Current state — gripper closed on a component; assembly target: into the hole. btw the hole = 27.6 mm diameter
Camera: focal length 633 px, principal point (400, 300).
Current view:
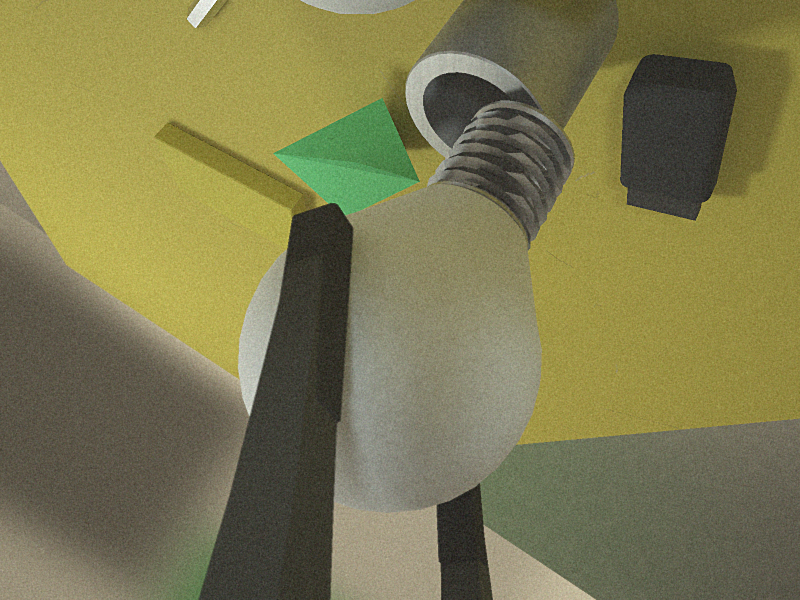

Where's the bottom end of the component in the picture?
(522, 143)
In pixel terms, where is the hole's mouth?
(474, 121)
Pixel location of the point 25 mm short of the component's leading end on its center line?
(472, 225)
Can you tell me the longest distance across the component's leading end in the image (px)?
105
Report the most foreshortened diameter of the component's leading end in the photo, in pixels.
69
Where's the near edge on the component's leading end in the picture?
(545, 113)
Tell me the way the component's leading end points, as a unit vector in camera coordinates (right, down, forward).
[0.50, -0.78, 0.37]
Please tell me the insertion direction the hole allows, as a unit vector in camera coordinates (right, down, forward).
[0.50, -0.78, 0.37]
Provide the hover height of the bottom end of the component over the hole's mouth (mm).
2
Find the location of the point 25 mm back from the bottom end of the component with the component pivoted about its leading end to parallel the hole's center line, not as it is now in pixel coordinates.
(472, 225)
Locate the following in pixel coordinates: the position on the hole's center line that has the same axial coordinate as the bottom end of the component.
(469, 128)
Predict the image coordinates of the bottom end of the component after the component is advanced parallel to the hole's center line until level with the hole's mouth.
(527, 136)
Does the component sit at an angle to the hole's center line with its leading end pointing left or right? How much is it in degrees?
0°
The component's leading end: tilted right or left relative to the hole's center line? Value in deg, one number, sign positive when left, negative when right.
0
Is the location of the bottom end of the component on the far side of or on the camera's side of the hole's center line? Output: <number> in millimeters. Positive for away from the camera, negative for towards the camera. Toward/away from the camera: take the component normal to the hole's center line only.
-6
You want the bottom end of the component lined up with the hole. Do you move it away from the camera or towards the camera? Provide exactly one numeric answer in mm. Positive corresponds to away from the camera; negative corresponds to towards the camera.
+6
